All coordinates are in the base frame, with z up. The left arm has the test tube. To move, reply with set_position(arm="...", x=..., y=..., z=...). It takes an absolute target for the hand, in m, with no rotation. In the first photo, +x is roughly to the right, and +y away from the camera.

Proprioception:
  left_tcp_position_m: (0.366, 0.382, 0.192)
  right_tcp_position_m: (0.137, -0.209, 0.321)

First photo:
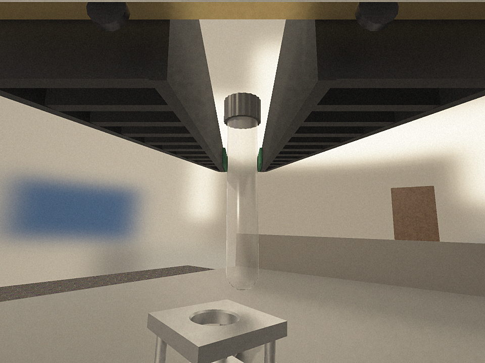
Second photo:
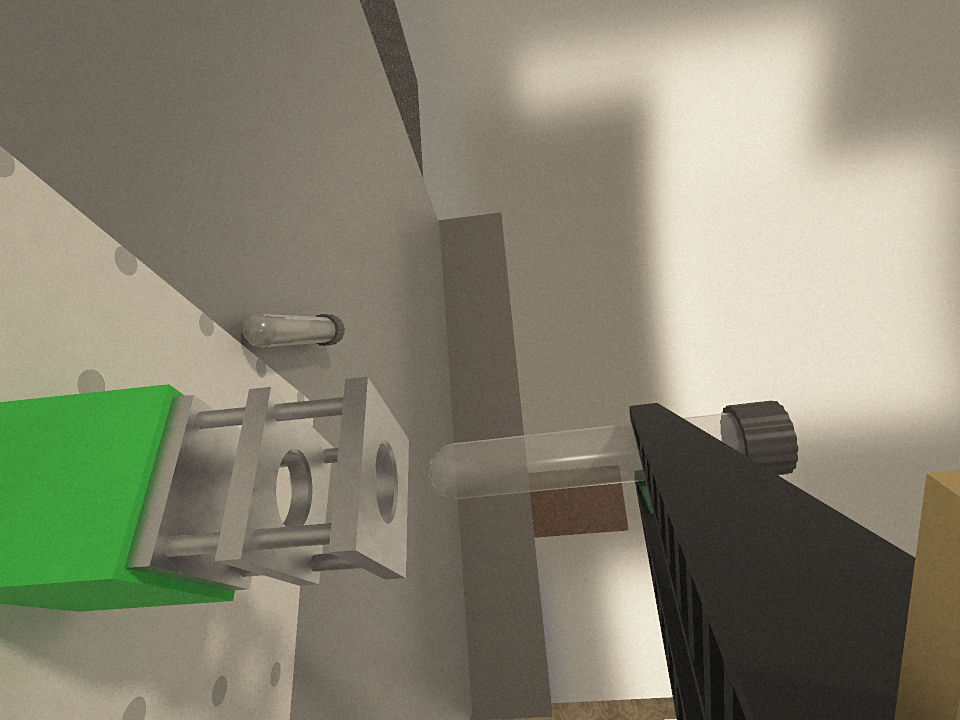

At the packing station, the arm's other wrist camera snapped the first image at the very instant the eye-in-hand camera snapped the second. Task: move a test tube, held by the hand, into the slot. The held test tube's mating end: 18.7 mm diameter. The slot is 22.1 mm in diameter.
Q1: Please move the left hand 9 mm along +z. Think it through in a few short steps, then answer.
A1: Now at (0.366, 0.382, 0.192)
Move by (0.000, 0.000, 0.009)
x: 0.366 + 0.000 = 0.366
y: 0.382 + 0.000 = 0.382
z: 0.192 + 0.009 = 0.201
=> set_position(arm="left", x=0.366, y=0.382, z=0.201)
